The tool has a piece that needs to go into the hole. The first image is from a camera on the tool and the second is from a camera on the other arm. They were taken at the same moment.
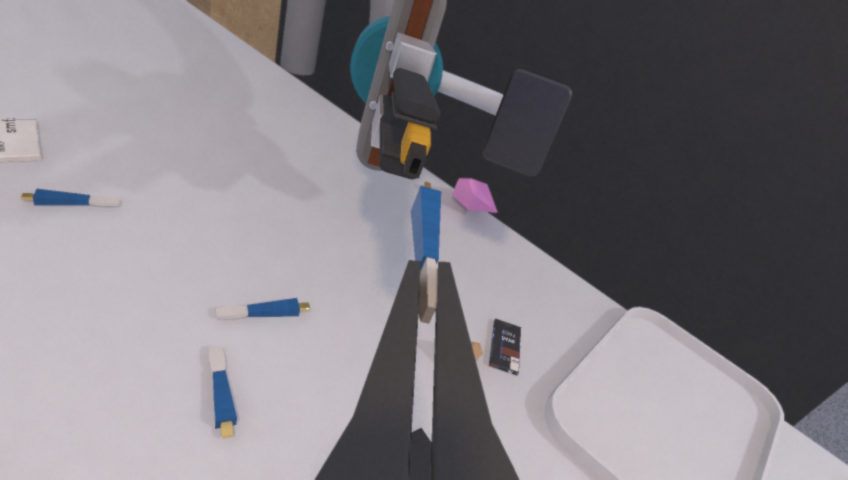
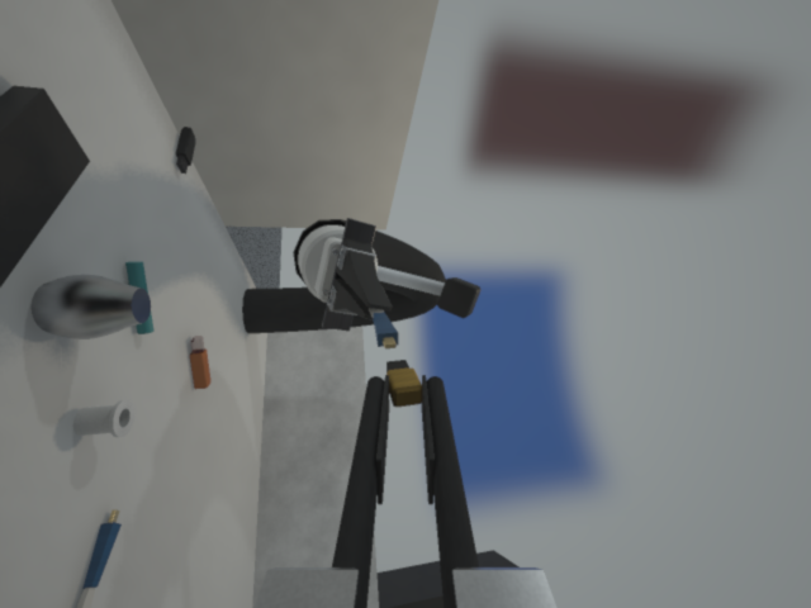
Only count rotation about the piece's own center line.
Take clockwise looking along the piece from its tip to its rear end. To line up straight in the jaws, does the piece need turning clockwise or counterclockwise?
Clockwise
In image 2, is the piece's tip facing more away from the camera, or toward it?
Toward
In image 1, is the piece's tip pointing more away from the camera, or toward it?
Away
